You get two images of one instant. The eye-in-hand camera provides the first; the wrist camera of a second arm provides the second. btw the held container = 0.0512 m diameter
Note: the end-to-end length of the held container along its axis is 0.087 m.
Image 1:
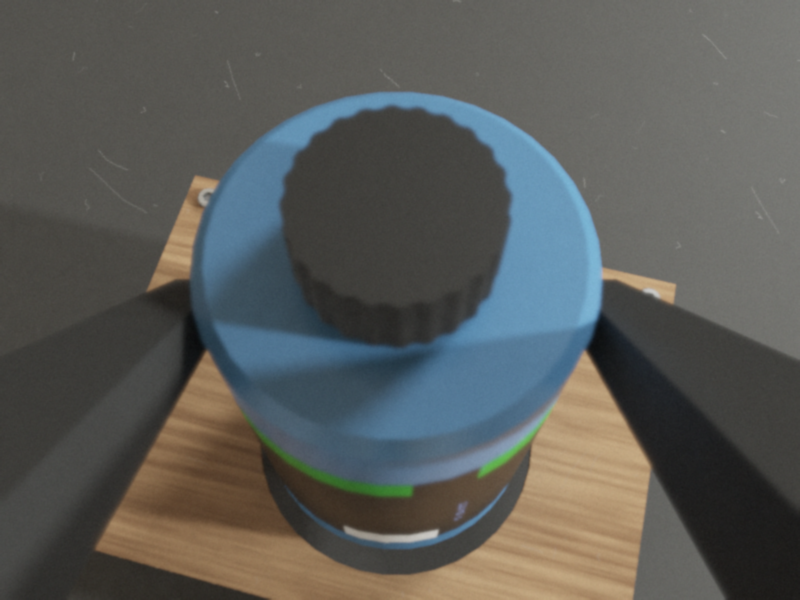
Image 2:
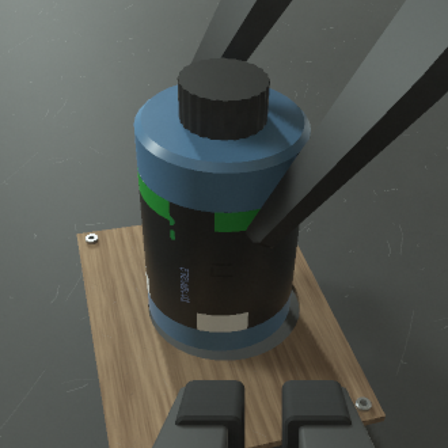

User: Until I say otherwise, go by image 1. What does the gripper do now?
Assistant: Shift the held container 2 mm toward the viewer. Then guide it straight in.
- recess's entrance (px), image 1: [395, 433]
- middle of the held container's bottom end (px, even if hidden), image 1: [396, 421]
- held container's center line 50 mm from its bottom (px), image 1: [395, 329]
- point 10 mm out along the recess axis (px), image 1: [395, 420]
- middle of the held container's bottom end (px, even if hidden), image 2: [219, 300]
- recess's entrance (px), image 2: [224, 302]
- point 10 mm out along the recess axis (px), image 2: [225, 282]
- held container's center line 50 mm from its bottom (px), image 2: [221, 188]
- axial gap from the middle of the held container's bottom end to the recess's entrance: 2 mm
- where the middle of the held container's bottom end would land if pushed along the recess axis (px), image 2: [219, 303]
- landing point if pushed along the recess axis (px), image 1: [396, 423]
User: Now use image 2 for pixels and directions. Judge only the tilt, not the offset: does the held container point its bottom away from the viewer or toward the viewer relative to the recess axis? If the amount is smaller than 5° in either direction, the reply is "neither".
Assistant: neither
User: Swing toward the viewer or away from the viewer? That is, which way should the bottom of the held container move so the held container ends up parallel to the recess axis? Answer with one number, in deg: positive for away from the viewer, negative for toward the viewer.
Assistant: 0
